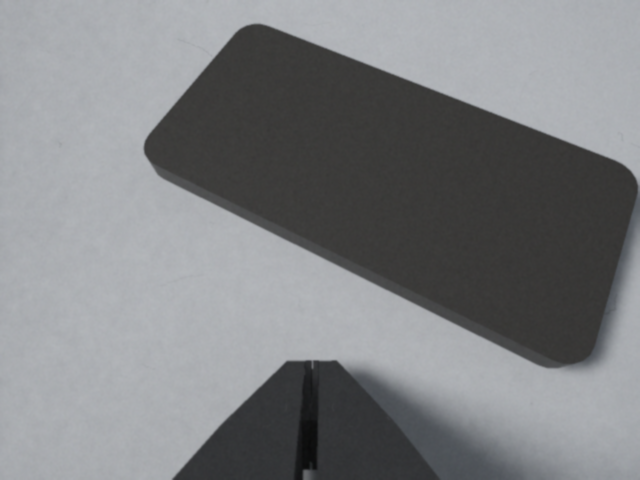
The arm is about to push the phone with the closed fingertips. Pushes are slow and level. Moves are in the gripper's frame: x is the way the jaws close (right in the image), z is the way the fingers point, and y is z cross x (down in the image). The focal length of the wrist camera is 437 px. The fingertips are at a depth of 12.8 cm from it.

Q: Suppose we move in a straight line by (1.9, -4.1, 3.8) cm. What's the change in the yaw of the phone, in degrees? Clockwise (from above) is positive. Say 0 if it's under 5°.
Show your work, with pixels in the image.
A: The push goes from (312, 380) to (366, 210).
In the image, it goes mostly up.
The center of mass is at (382, 169).
The push's line passes through the center of mass.
Pushing up, through the center of mass, slides it with almost no turn.
Answer: 0

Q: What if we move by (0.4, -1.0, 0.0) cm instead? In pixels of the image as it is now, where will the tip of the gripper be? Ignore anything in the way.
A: (326, 351)
